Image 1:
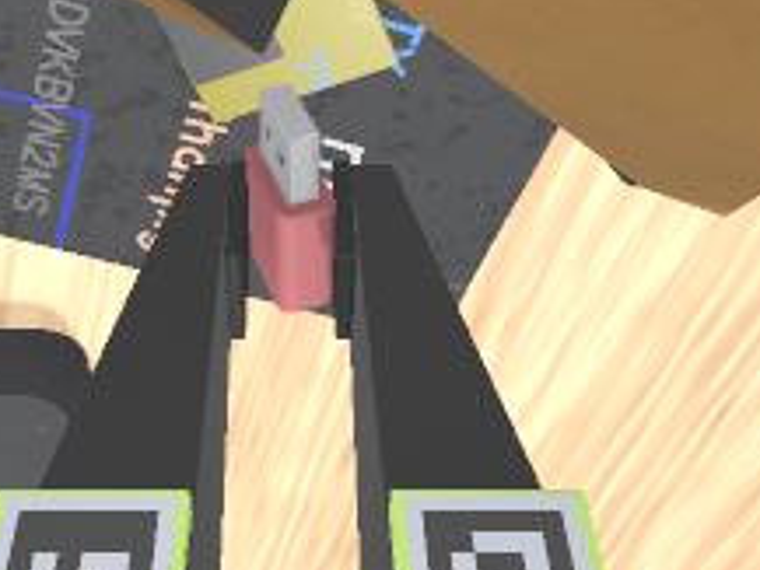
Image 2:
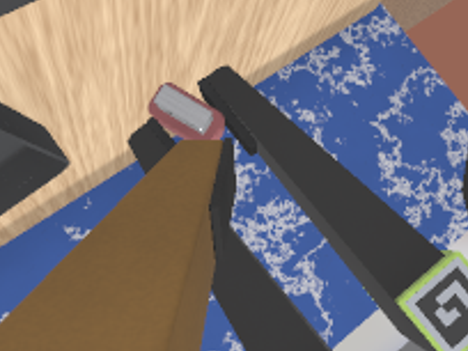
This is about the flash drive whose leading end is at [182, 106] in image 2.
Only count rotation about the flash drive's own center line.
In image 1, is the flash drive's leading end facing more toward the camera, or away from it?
toward
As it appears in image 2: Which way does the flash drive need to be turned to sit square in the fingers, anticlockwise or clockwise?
clockwise
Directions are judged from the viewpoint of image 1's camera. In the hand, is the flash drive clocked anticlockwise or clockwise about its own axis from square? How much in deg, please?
20° anticlockwise
